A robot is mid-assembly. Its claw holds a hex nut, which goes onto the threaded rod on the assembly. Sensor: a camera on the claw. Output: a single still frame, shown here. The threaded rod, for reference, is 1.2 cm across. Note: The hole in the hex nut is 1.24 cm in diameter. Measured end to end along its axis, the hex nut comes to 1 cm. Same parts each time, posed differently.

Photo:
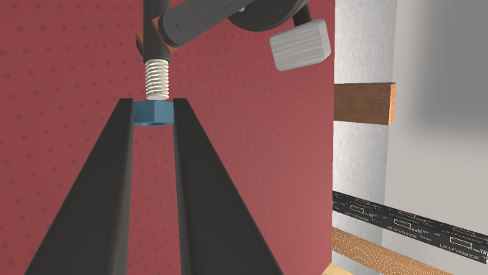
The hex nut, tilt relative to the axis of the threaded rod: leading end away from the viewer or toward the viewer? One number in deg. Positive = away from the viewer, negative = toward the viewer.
0
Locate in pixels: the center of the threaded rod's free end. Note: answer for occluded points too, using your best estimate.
[157, 98]
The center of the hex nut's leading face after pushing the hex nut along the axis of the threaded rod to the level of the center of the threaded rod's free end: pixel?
[153, 98]

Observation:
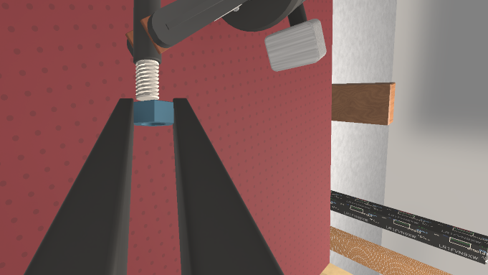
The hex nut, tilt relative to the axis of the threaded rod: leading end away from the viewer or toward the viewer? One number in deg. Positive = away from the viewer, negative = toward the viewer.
0
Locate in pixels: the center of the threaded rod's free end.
[147, 98]
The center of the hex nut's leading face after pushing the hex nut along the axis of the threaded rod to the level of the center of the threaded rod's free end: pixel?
[153, 100]

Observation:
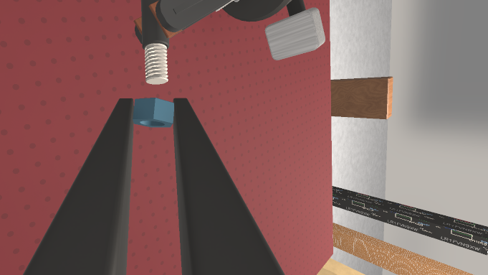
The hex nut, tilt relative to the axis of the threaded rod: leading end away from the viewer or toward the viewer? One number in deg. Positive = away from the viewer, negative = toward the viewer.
5
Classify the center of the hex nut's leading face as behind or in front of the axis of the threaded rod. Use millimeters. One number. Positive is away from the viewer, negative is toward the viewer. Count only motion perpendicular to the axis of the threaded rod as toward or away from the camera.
-1.2
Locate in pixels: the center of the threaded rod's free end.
[156, 81]
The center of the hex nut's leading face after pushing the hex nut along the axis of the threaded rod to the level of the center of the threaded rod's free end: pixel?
[153, 80]

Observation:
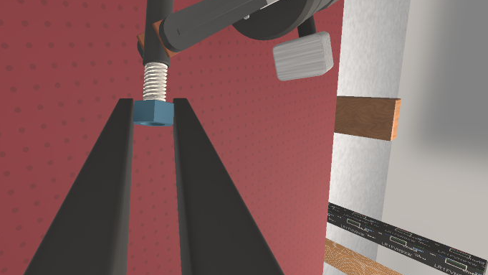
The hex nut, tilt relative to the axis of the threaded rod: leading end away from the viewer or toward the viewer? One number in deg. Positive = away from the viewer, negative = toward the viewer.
0
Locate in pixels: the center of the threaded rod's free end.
[154, 100]
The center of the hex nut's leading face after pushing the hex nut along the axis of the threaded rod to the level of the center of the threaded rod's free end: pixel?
[154, 101]

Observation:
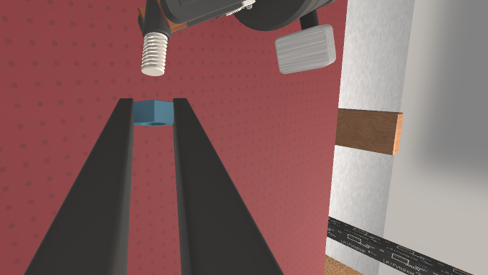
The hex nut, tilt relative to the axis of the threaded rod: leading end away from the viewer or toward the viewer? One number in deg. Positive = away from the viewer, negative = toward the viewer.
-2
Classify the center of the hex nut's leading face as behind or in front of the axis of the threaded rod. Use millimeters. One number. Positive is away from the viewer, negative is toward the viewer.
4.9
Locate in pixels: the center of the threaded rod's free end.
[152, 72]
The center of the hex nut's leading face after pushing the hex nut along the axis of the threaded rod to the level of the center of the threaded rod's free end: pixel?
[156, 76]

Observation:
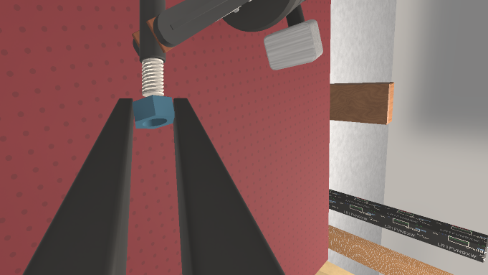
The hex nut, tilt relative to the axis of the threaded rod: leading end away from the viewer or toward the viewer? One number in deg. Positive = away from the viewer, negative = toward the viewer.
10
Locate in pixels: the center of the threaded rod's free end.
[152, 95]
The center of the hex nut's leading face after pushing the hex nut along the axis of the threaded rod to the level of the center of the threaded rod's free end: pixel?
[151, 93]

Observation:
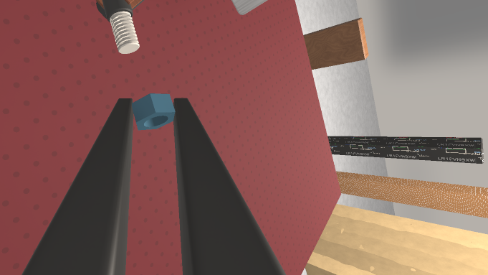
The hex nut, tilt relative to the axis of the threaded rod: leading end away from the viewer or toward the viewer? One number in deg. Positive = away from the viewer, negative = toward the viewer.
15
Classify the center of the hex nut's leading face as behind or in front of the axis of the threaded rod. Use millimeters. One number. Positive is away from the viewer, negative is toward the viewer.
-2.2
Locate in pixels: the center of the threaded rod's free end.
[129, 49]
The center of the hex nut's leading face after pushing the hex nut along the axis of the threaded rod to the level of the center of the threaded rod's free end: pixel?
[134, 45]

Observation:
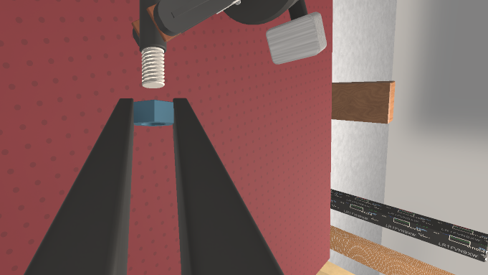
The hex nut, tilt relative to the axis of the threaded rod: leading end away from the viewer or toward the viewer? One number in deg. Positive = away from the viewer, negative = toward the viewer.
0
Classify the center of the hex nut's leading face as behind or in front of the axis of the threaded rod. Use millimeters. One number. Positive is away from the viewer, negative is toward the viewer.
0.0
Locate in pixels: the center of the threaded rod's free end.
[153, 85]
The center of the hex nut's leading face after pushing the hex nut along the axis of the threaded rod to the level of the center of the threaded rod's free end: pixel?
[153, 85]
